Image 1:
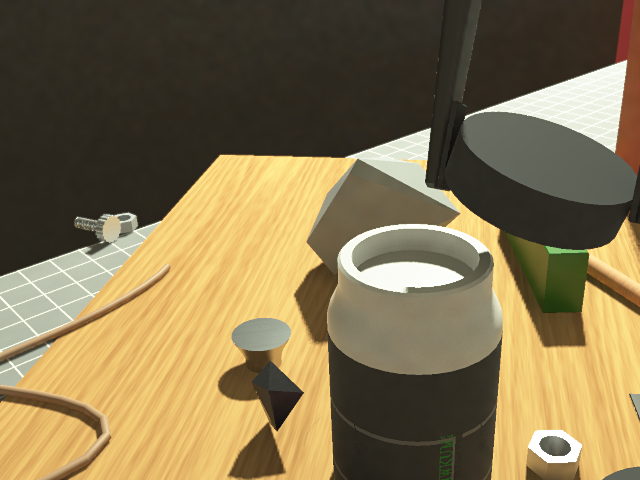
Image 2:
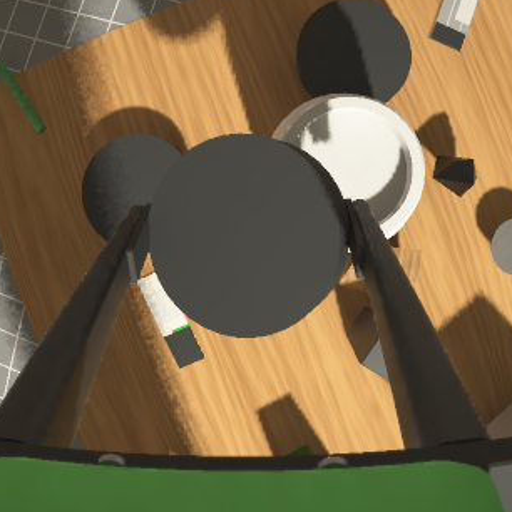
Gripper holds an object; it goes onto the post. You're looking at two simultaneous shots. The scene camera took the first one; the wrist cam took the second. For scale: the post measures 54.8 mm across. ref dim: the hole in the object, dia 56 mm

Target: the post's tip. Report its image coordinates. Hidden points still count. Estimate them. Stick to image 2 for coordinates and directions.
[351, 169]
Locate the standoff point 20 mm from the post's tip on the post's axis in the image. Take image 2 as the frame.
[359, 166]
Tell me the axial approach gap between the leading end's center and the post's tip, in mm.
20.4 mm
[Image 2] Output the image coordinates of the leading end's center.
[256, 232]
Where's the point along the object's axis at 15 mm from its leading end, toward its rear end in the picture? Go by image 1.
[547, 159]
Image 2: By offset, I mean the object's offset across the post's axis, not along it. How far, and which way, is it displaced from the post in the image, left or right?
32.9 mm left
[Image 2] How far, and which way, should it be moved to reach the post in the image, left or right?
32.9 mm right
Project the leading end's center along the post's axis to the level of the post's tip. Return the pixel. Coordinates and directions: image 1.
[525, 250]
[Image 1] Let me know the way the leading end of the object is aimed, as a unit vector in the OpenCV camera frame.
[-0.22, 0.81, 0.55]
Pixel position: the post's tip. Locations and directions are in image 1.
[414, 255]
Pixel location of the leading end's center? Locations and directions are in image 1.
[530, 197]
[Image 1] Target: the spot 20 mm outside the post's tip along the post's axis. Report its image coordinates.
[415, 203]
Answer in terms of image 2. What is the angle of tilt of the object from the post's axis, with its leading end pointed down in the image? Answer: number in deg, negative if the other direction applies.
-1
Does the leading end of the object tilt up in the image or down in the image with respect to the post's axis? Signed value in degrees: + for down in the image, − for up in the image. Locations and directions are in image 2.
-1
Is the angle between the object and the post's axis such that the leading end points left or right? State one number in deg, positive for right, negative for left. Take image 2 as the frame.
+17
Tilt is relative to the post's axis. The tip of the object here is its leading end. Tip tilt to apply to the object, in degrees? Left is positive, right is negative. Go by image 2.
+17°
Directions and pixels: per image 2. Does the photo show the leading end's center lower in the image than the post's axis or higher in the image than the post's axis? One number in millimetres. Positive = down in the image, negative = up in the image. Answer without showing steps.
+21.1
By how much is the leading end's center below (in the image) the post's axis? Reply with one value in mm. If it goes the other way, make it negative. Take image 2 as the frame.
+21.1
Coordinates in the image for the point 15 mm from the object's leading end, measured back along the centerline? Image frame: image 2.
[240, 236]
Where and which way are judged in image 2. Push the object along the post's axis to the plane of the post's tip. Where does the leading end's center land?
[258, 229]
